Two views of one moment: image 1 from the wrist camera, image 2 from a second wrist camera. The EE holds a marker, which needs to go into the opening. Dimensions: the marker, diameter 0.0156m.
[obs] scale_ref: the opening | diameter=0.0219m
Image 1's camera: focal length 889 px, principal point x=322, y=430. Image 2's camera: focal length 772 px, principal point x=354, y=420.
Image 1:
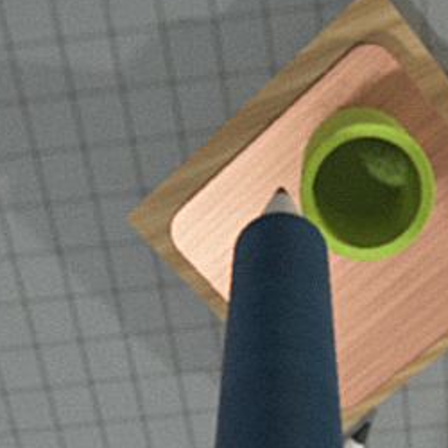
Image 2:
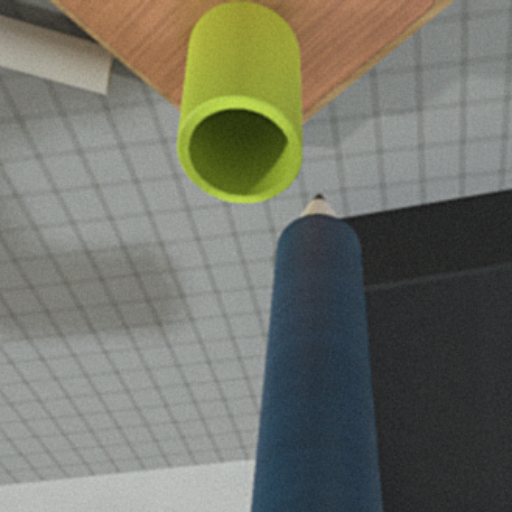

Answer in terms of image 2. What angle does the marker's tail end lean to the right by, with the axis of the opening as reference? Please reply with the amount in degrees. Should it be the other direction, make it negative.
-2
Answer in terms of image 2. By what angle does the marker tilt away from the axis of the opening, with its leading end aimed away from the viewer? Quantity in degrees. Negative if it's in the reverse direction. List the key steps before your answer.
If it were straight, the marker would be seen about 39° from end-on
It's seen about 23° from end-on
Its tail end leans 39 - 23 = 16° toward the viewer, so its leading end points away from the viewer
=> 16
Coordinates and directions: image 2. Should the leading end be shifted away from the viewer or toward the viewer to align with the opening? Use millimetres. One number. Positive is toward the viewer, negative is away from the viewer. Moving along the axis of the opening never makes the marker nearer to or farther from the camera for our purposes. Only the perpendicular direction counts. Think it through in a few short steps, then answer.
Leading end at x=319, y=197, opening at x=240, y=154
Gap along the axis ≈ 11.6 mm
Pushed straight in, it lands at x=317, y=162
Its miss has a component of 6.1 px away from the viewer
Scale that way ≈ 3.94 px/mm
Offset = 6.1 / 3.94 = 1.5 mm
=> 1.5
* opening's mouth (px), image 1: x=367, y=194
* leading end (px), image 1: x=281, y=190
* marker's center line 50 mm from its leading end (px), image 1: x=280, y=341
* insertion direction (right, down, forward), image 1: [-0.01, -0.41, 0.91]
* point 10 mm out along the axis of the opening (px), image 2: x=239, y=183
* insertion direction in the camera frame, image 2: [-0.06, -0.81, 0.58]
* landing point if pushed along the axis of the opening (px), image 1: x=283, y=180
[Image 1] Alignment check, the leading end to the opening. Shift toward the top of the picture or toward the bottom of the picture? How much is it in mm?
down, 2.6 mm
